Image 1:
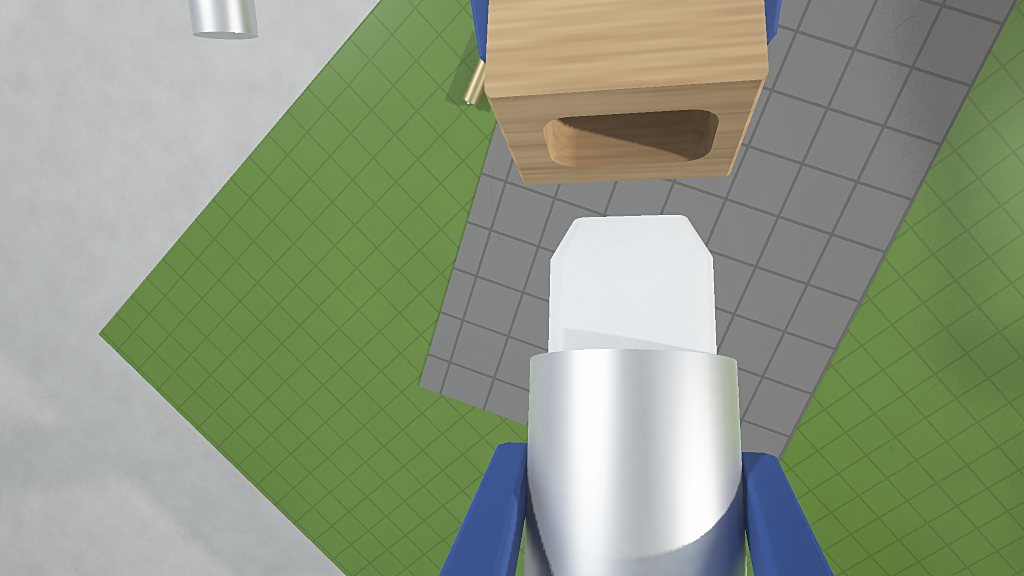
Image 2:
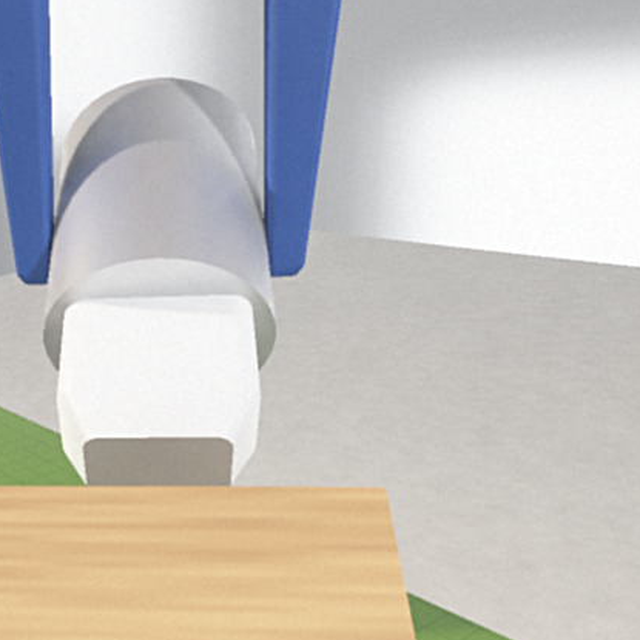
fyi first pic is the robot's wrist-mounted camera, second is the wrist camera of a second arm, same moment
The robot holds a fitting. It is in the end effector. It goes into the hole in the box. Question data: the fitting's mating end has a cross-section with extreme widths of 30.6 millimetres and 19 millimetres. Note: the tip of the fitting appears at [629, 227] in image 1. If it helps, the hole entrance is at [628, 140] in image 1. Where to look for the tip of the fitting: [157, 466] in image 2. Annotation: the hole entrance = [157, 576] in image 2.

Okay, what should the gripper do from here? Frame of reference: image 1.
It's lined up and straight, so push it straight in.
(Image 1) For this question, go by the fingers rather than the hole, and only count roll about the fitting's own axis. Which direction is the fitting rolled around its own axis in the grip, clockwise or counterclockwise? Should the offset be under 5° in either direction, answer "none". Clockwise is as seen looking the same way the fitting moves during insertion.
none
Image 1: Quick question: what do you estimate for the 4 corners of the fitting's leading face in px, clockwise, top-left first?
[572, 217], [688, 214], [682, 236], [578, 239]
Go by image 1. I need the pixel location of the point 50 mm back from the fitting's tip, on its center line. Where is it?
[631, 483]
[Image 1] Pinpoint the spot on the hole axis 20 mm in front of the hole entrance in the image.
[629, 230]
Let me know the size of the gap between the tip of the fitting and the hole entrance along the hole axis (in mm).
19.3 mm
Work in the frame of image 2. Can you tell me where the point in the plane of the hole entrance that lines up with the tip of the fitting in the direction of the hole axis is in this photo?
[157, 576]
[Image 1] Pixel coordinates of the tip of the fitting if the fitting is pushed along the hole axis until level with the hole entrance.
[628, 140]
